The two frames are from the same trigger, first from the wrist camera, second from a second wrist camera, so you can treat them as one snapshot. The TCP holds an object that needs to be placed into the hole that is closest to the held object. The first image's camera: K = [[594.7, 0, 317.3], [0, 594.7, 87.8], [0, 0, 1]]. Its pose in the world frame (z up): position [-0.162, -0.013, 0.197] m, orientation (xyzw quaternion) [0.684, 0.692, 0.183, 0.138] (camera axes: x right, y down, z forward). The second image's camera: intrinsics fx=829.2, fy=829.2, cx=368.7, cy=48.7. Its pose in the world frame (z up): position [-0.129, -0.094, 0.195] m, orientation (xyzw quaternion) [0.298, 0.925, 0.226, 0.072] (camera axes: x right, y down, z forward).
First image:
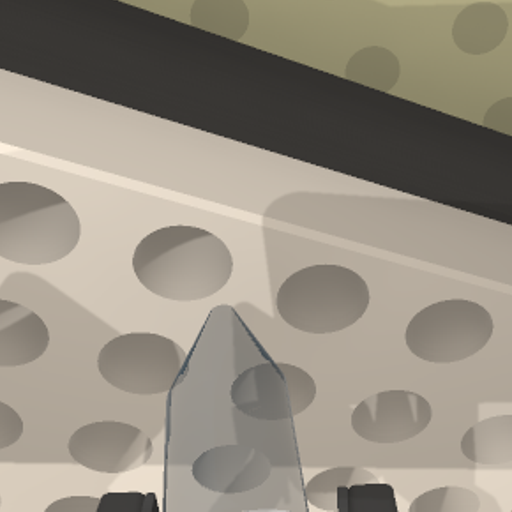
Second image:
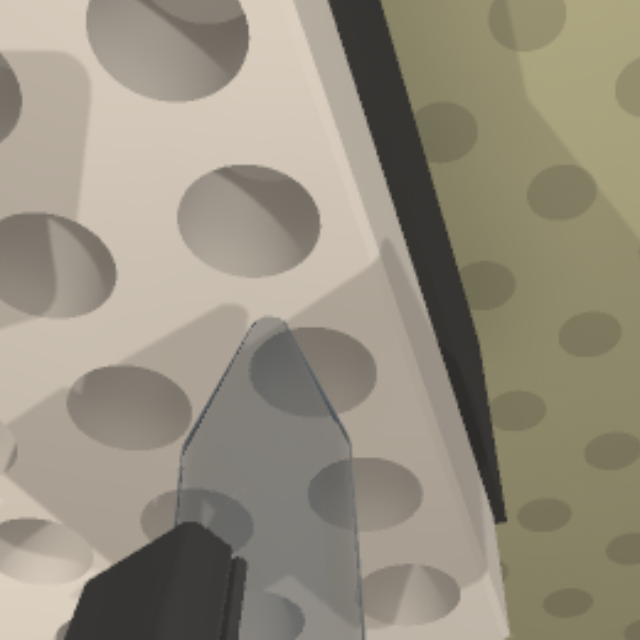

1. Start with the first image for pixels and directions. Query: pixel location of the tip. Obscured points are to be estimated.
[222, 314]

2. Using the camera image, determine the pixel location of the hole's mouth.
[183, 264]

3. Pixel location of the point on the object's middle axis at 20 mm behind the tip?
[227, 396]

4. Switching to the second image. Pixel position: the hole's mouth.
[249, 223]

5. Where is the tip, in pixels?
[269, 328]

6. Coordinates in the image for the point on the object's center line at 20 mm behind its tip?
[267, 454]

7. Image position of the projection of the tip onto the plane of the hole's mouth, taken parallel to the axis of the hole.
[277, 268]

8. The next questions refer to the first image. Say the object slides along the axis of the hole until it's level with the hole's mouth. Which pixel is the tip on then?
[226, 270]

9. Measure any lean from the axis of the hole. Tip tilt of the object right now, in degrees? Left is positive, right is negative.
+8°

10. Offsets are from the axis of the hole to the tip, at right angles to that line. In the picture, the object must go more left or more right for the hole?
More left
